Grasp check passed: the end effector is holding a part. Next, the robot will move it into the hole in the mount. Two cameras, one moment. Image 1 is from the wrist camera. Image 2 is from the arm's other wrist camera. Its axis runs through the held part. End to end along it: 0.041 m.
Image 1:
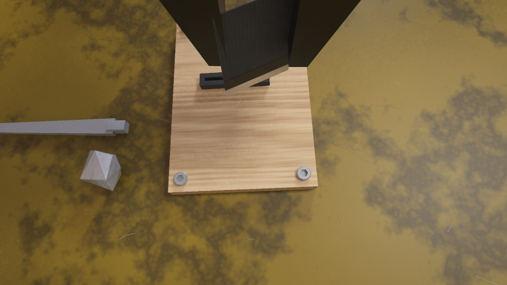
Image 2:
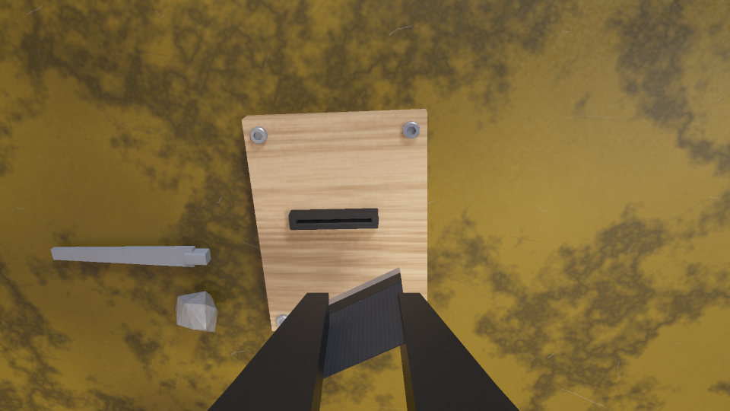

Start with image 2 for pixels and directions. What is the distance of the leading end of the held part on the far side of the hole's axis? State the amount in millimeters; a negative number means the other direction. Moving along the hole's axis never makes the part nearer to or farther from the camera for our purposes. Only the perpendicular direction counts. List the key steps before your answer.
Image 2: tip at [363, 284], hole at [333, 221]
Image 1: tip at [257, 82], hole at [234, 77]
Let g be the gap along the axis, d the offset away from image 2's camera, and s the offset to the right in image 2
s ≈ 14.2 mm
In image 2 it looks 17.5 mm out along the axis: 0.44 g + 0.9 d - 0.09 s = 17.5
In image 1 it looks -3.9 mm out along the axis: 0.49 g - 0.8 d - 0.36 s = -3.9
Solving: g = 20.3 mm, d = 10.9 mm
Answer: +10.9
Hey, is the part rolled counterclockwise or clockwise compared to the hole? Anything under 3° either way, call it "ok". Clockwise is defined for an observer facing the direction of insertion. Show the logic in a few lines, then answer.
Across its tip, its midline runs from [329, 300] to [398, 268]
Matched to the hole, that would run from [324, 286] to [402, 283]
So it's rolled about 25° counterclockwise
Answer: counterclockwise
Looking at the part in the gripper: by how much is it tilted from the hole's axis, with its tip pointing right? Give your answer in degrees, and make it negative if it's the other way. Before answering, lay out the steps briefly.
Tip at [363, 284]
30 mm back along its center line: [361, 336]
If it were straight, that would be at [356, 344]
The difference has a component of 3.1 px right
At about 3.68 px/mm, that's 3.1 / 3.68 = 0.8 mm
Its tail end leans asin(0.8 / 30) = 2° that way, so its tip points left
Answer: -2
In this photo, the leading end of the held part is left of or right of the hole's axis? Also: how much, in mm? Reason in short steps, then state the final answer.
Tip at [363, 284], hole at [333, 221]
Gap along the axis ≈ 20.3 mm
Pushed straight in, it lands at [366, 254]
Its miss has a component of 38.6 px right
Scale that way ≈ 2.73 px/mm
Offset = 38.6 / 2.73 = 14.1 mm
Answer: right, 14.1 mm
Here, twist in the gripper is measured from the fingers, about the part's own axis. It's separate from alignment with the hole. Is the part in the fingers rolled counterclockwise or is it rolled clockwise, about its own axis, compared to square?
counterclockwise
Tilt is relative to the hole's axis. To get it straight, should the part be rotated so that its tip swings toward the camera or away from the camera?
Toward the camera
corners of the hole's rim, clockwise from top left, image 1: [204, 77], [263, 74], [264, 77], [204, 80]
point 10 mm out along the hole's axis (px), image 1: [231, 66]
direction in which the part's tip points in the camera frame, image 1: [0.02, 0.40, 0.92]
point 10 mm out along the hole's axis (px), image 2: [329, 233]
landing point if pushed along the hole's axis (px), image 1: [259, 103]
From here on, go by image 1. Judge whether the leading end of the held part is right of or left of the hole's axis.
right
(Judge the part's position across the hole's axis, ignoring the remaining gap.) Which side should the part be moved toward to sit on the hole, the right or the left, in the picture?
left
